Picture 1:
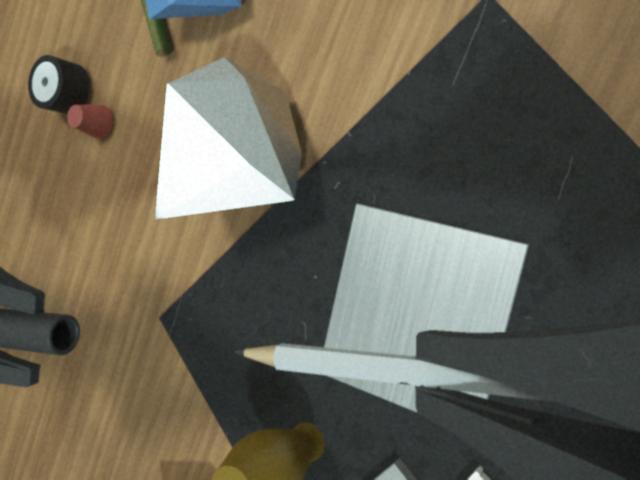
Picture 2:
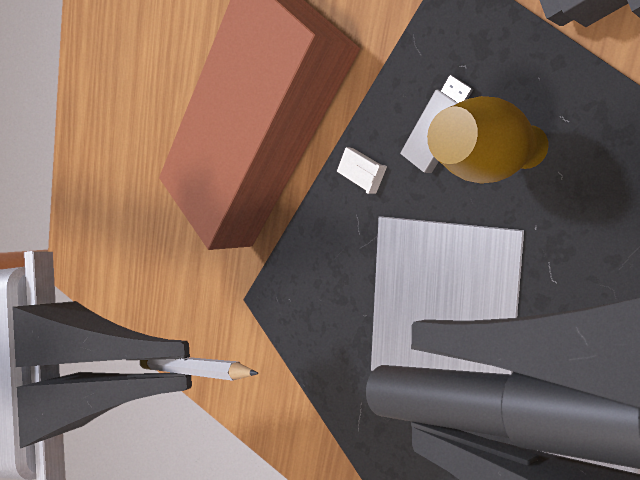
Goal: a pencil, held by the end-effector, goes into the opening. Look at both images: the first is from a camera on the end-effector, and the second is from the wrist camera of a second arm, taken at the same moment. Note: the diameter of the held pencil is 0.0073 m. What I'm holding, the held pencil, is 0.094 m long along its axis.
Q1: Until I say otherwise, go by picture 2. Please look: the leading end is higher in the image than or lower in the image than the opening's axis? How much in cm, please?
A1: 0.06 cm higher
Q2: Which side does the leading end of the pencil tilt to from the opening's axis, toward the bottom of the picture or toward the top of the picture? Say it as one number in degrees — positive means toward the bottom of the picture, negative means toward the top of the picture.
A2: -0.3
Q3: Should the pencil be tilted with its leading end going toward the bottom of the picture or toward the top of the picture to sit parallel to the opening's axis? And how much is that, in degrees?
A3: 0.3° down
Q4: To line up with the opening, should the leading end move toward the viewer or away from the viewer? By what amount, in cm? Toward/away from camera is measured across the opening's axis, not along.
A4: 0.25 cm toward
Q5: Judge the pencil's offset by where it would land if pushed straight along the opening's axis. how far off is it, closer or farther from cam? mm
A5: farther, 2.5 mm
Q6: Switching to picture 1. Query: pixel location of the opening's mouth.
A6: (65, 335)
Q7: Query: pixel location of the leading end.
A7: (235, 351)
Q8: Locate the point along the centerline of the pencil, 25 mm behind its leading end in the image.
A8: (316, 360)
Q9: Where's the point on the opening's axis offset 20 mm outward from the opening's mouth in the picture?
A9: (113, 340)
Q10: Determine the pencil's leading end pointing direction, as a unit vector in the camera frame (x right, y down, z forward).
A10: [-0.92, -0.01, 0.39]
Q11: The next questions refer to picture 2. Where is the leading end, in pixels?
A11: (257, 373)
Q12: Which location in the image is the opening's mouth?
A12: (382, 390)
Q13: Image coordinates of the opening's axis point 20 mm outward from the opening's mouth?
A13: (331, 384)
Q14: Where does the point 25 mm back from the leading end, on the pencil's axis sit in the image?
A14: (220, 369)
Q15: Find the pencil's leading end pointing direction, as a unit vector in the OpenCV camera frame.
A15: [0.65, -0.12, -0.75]
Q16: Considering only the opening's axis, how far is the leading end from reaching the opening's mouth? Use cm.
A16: 6.17 cm
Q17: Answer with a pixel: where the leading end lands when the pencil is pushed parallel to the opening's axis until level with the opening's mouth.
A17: (389, 388)
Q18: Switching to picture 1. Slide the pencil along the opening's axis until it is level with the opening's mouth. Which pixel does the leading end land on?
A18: (71, 333)
